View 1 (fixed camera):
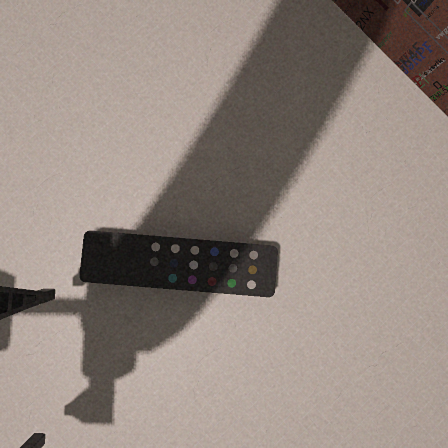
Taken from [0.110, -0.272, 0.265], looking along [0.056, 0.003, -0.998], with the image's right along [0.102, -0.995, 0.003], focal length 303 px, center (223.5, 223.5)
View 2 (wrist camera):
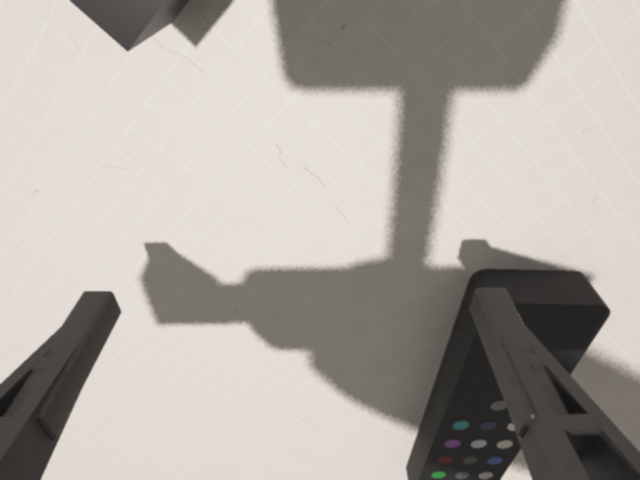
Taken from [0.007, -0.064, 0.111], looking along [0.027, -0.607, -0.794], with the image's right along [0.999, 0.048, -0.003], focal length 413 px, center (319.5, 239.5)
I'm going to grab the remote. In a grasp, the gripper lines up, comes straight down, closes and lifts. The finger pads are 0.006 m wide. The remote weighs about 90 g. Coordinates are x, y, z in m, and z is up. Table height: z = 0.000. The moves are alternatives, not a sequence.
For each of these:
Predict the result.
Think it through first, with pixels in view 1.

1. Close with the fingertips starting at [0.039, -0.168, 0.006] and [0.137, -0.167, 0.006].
Open fingertips: [90, 313] and [104, 197]
Their height above the table: 0.006 m
Way in: clear.
The fingers overlap it by 0.010 m from their tips.
Width at the pads: 0.041 m
Once gripped, the pads press on it head-on.
Weight: about 90 g
Center of mass: [180, 263], 0.070 m horizontally from the middle of where it's gripped
The pads can hold that.
Answer: It's held firmly, and lifts cleanly.

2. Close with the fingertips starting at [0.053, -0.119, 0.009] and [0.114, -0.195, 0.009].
Open fingertips: [33, 291] and [133, 226]
Their height above the table: 0.009 m
Way in: clear.
The fingers overlap it by 0.007 m from their tips.
They only catch its edge, so the first finger pushes it aside.
Answer: A finger catches its edge, and pushes it aside.

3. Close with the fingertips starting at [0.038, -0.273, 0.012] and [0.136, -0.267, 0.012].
Open fingertips: [215, 328] and [220, 209]
Their height above the table: 0.012 m
Way in: clear.
The fingers overlap it by 0.005 m from their tips.
Width at the pads: 0.042 m
Once gripped, the pads press on it head-on.
Weight: about 90 g
Center of mass: [180, 263], 0.031 m horizontally from the middle of where it's gripped
The pads can hold that.
Answer: It's held firmly, and lifts cleanly.

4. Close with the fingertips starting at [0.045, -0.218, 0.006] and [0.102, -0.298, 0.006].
Open fingertips: [151, 311] and [252, 253]
Their height above the table: 0.006 m
Way in: a finger hits the remote at [258, 245].
Answer: A finger hits the remote on the way in.

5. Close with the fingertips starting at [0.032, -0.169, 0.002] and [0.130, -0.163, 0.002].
Open fingertips: [93, 320] and [100, 205]
Their height above the table: 0.002 m
Way in: clear.
The fingers overlap it by 0.015 m from their tips.
Width at the pads: 0.041 m
Once gripped, the pads press on it head-on.
Weight: about 90 g
Center of mass: [180, 263], 0.073 m horizontally from the middle of where it's gripped
The pads can hold that.
Answer: It's held firmly, and lifts cleanly.

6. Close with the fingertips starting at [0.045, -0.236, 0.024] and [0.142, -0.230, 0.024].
Open fingertips: [168, 319] and [174, 195]
Their height above the table: 0.024 m
Way in: clear.
Between the pads: nothing. They close 0.007 m short of it.
Answer: The fingers miss it, and close on air.

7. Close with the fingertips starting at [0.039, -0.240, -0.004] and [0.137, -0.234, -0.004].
Open fingertips: [178, 318] and [183, 206]
Their height above the table: -0.004 m
Way in: a finger hits the table at [188, 197].
Answer: A finger hits the table on the way in.

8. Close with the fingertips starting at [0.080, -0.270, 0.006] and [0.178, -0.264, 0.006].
Open fingertips: [217, 275] and [221, 161]
Their height above the table: 0.006 m
Way in: a finger hits the remote at [221, 286].
Answer: A finger hits the remote on the way in.
